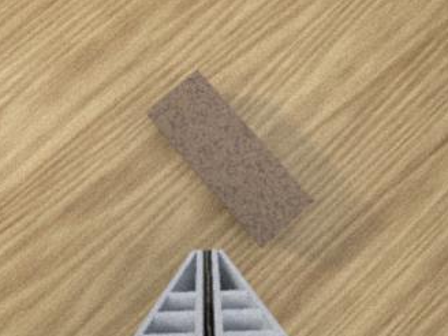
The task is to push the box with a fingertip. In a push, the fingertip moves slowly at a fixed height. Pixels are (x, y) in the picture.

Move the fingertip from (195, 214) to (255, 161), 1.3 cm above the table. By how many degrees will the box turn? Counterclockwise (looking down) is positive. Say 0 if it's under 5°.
37
